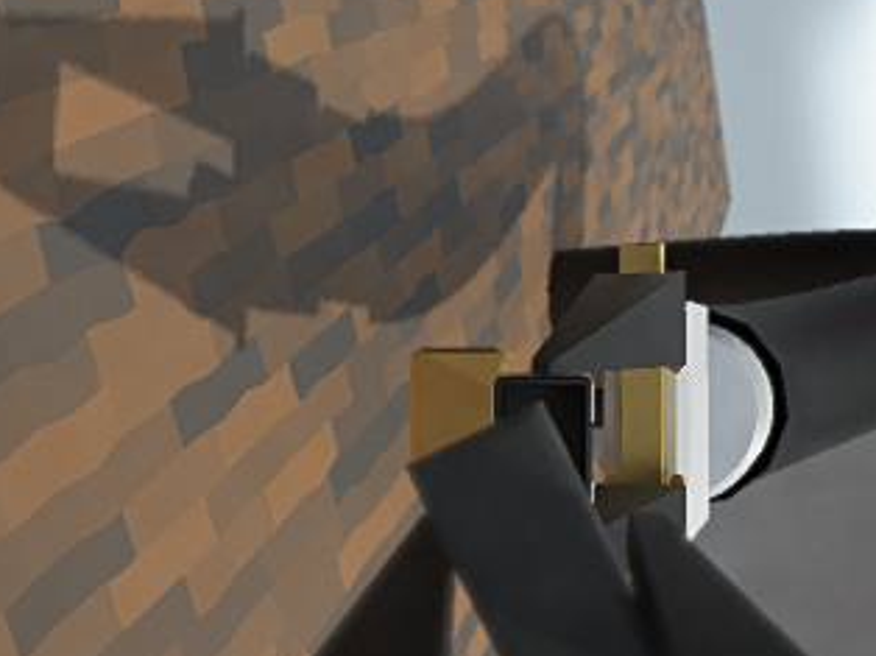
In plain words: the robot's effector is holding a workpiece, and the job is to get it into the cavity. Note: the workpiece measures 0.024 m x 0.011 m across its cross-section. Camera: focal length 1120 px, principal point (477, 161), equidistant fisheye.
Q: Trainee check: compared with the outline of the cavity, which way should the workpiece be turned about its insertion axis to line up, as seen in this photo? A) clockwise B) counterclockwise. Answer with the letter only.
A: A
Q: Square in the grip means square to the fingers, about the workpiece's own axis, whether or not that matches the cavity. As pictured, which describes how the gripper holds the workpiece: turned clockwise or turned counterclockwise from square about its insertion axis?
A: It's held turned counterclockwise from square.
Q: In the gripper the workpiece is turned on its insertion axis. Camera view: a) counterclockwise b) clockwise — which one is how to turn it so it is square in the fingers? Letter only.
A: b
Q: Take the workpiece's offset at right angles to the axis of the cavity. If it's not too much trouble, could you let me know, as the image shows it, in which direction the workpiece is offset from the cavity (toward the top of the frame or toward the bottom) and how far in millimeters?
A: Toward the bottom of the frame, 2.1 mm
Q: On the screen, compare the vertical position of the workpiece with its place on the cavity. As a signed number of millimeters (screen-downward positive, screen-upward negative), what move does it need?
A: -2.1 mm
